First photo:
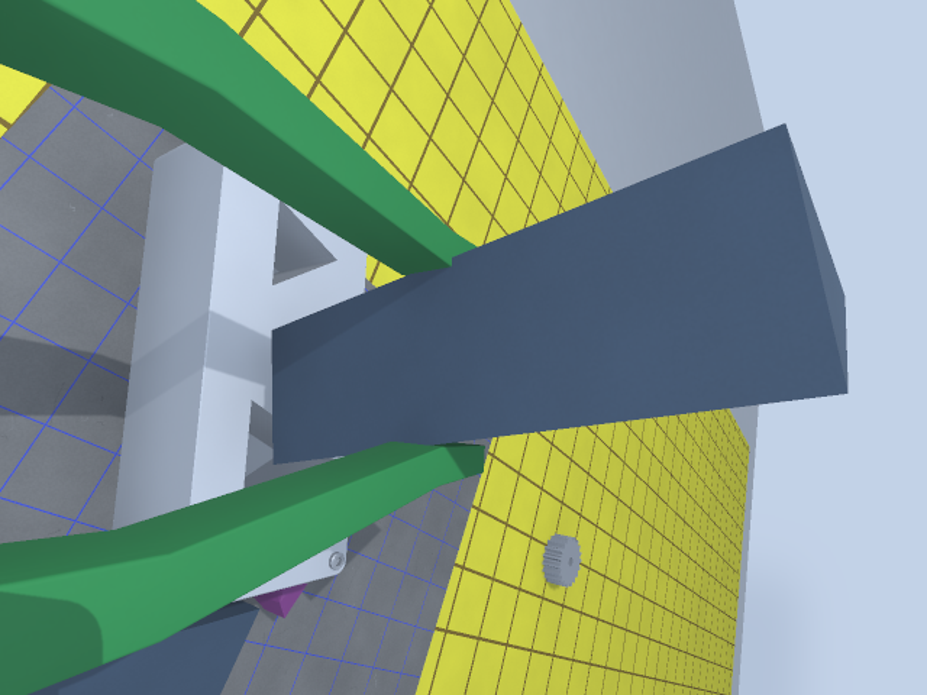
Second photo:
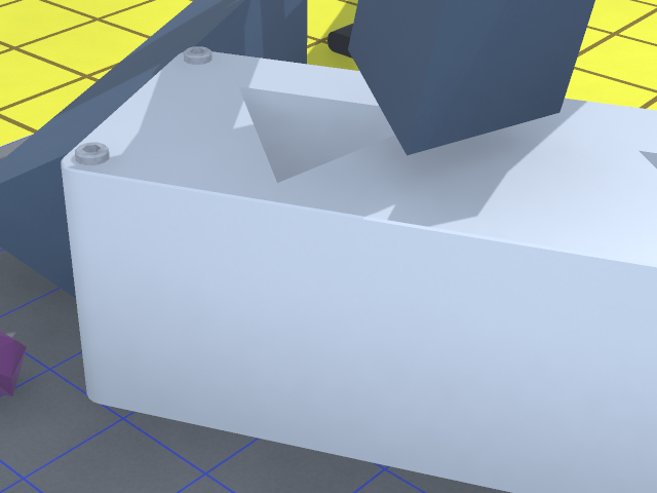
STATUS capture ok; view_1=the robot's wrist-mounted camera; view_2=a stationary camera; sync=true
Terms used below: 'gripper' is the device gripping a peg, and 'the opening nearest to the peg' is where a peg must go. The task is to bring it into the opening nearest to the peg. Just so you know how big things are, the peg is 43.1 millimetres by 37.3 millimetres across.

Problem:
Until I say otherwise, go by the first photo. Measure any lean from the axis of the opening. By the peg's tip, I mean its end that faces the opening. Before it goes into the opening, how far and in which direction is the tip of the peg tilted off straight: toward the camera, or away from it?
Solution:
3° away from the camera
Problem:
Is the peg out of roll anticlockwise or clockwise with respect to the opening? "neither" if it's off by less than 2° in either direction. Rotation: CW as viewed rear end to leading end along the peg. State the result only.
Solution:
neither
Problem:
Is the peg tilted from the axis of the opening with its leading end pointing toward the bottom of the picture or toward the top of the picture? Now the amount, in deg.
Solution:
9° down
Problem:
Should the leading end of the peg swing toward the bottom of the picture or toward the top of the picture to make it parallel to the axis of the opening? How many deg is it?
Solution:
9° up
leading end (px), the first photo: (305, 397)
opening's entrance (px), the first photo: (279, 466)
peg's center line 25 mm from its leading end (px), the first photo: (353, 385)
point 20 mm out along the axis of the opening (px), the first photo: (317, 472)
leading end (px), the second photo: (438, 103)
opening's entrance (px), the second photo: (320, 125)
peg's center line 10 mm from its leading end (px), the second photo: (451, 53)
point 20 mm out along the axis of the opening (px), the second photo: (321, 28)
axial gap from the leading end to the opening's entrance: 8.9 mm
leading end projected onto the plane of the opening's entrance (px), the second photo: (435, 146)
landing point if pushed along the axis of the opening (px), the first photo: (290, 396)
